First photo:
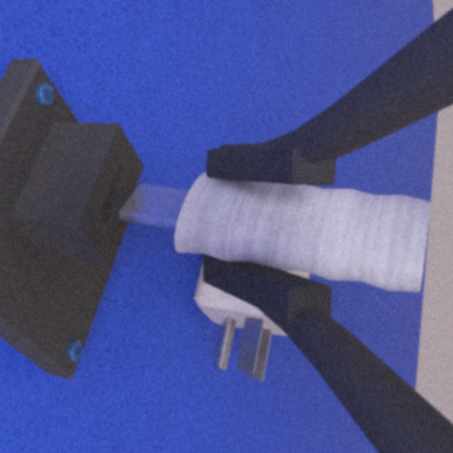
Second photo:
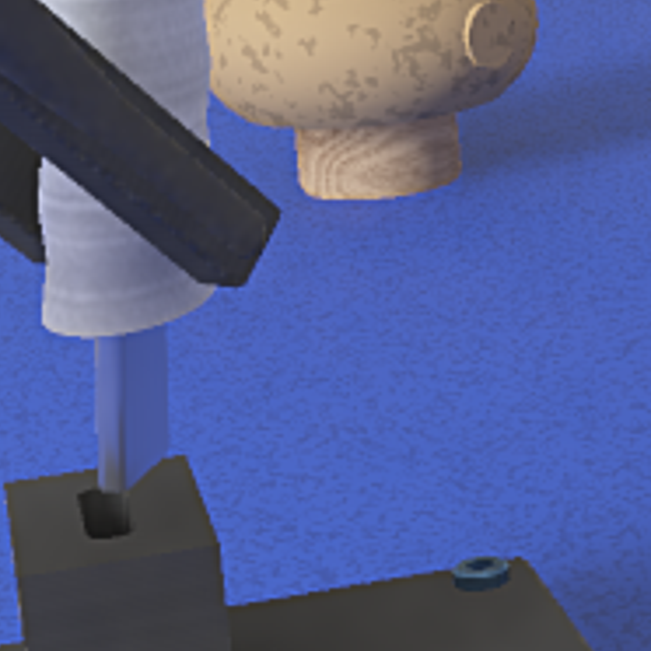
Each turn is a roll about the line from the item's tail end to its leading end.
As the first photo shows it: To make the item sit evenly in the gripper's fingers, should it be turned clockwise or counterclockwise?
Clockwise
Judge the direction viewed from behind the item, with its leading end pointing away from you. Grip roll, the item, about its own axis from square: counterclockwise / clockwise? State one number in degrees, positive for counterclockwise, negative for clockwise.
+30.8
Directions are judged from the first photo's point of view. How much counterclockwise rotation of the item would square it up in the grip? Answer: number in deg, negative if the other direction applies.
-30.8
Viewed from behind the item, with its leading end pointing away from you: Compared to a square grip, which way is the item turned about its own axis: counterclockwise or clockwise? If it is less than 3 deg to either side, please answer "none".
Counterclockwise
